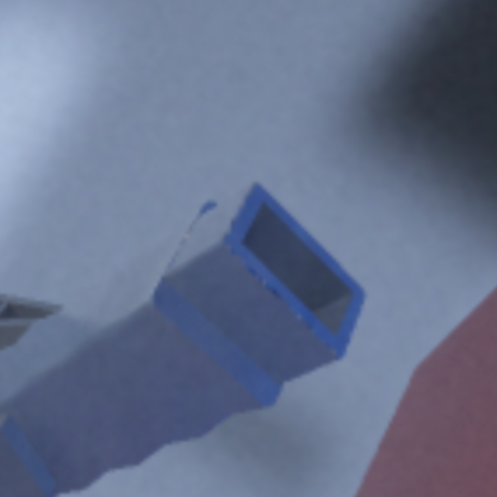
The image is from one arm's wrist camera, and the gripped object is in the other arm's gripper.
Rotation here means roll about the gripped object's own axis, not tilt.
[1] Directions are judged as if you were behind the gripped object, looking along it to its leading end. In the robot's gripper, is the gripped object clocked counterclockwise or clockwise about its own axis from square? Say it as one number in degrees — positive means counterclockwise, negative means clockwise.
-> -6
